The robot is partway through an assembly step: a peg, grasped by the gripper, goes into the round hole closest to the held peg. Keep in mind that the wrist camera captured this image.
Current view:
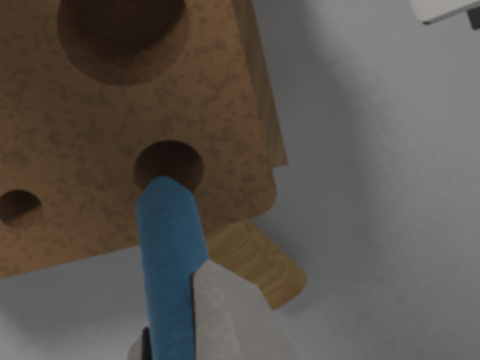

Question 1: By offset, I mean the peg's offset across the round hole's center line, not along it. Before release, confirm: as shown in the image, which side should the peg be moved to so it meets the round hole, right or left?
Right
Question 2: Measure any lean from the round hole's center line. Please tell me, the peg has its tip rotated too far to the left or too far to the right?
Too far to the left.
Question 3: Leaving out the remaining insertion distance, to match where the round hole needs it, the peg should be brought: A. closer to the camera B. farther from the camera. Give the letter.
A
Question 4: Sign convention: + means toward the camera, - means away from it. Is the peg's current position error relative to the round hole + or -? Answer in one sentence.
The error is -.
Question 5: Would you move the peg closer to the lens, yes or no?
Yes
